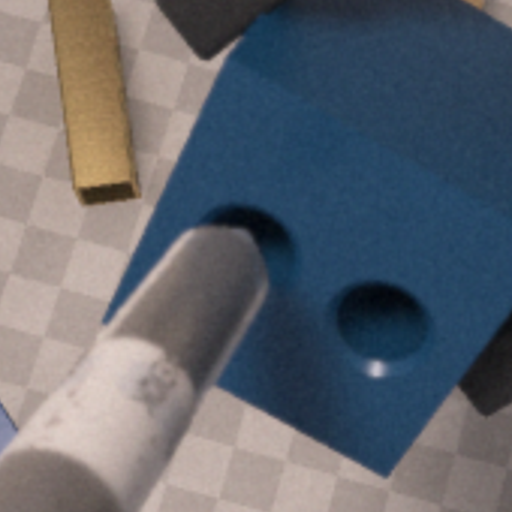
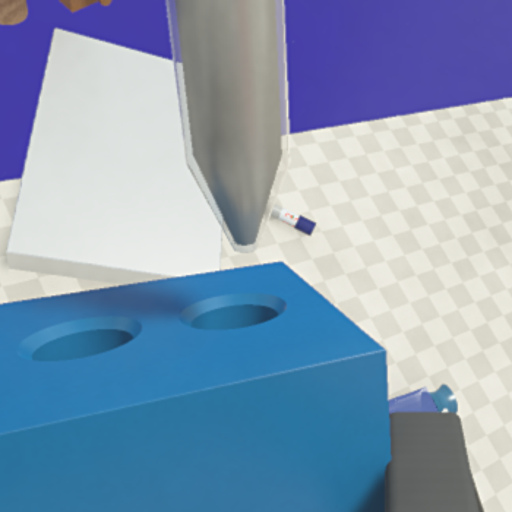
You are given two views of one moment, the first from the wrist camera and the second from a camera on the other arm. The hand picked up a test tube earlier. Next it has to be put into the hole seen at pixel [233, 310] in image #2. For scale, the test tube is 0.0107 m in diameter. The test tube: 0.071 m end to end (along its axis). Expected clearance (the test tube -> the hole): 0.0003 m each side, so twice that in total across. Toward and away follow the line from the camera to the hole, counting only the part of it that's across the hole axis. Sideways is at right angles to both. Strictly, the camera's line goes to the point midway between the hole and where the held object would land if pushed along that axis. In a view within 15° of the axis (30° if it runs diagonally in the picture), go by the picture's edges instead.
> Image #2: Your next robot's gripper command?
Tilt the test tube's back end 3° left and 7° farther from the camera, pivoting on its tip. Shift the test tube 0.002 m left and 0.008 m farther from the camera. Then guide it straight in.
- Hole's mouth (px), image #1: [246, 255]
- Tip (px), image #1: [241, 241]
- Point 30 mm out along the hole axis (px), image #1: [161, 401]
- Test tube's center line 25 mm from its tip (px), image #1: [170, 341]
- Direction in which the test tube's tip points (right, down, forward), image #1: [0.19, -0.45, 0.87]
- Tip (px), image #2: [245, 248]
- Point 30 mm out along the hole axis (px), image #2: [195, 53]
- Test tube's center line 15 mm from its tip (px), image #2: [234, 107]
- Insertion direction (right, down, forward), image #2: [0.04, 0.91, 0.41]
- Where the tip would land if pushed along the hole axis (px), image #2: [256, 328]
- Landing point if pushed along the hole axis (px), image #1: [265, 200]
